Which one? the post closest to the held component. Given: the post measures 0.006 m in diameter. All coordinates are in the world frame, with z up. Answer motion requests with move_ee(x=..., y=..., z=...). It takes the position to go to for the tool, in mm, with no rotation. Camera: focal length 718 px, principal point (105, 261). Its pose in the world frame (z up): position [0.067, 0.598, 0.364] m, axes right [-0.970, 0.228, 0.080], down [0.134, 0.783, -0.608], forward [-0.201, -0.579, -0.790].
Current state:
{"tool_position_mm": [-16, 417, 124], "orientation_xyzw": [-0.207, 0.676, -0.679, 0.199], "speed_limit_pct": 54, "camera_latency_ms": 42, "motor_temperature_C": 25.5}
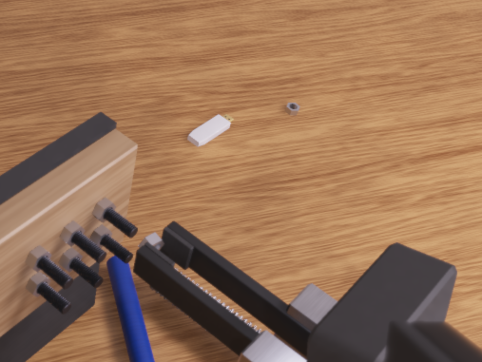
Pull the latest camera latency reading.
42 ms
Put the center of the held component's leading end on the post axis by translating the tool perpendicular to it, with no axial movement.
move_ee(x=-17, y=417, z=121)
